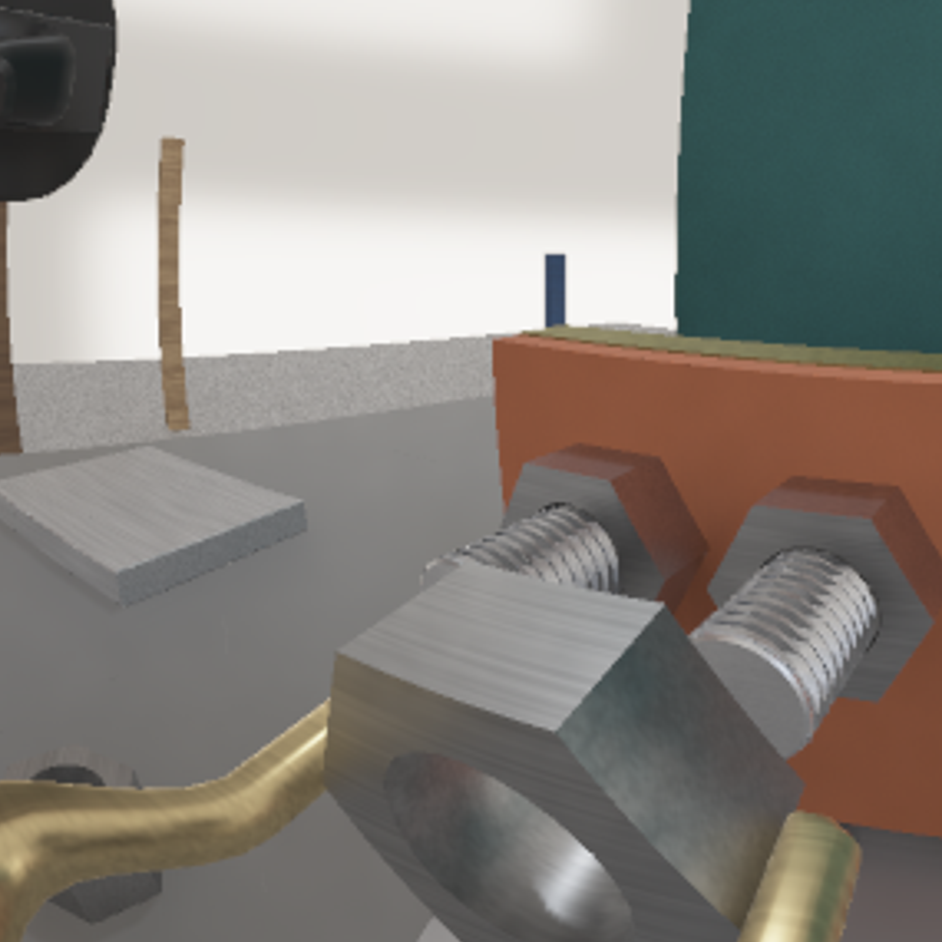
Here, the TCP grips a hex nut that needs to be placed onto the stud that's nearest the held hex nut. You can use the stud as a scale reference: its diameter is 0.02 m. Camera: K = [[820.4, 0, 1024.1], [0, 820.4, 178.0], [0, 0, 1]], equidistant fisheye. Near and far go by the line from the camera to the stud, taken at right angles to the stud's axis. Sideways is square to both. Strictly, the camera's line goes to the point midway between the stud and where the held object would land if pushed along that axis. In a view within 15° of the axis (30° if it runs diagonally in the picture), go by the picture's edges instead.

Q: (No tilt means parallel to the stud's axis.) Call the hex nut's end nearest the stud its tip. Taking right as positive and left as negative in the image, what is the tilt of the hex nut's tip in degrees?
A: -6.6°

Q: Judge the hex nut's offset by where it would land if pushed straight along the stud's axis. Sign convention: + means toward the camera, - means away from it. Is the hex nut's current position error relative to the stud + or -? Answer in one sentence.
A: The error is +.
